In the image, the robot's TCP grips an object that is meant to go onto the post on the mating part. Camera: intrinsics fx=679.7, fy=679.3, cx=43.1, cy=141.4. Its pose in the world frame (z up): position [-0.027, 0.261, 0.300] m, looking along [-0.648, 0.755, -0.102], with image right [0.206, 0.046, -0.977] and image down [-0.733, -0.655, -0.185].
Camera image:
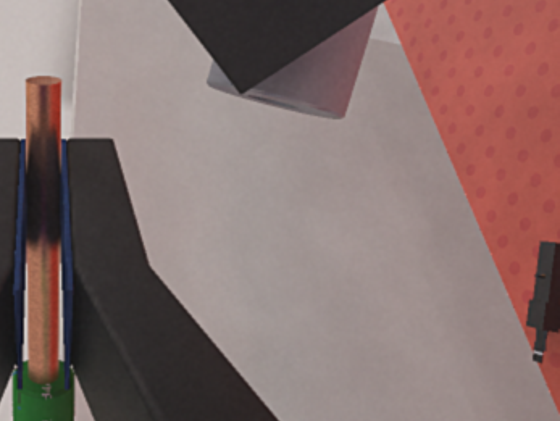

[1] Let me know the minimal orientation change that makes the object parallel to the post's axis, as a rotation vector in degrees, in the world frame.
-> [9, -14, -14]

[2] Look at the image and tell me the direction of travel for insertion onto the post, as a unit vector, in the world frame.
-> [-0.91, -0.37, -0.21]

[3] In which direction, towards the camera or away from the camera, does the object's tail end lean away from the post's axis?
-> away

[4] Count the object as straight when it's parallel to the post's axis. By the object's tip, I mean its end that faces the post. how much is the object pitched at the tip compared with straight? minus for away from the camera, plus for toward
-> +17.3°

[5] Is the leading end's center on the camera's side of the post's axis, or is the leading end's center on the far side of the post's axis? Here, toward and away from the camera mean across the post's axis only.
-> camera's side

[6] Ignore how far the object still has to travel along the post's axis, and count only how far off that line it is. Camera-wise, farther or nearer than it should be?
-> Nearer

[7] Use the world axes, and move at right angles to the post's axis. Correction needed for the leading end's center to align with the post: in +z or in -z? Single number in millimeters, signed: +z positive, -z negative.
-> 25

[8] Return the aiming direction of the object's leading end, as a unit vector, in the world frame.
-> [-0.81, -0.59, 0.07]
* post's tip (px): [43, 80]
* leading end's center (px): [272, 101]
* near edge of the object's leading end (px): [292, 101]
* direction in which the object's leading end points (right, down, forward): [-0.26, 0.96, 0.07]
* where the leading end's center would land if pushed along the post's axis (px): [269, 125]
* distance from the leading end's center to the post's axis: 34 mm
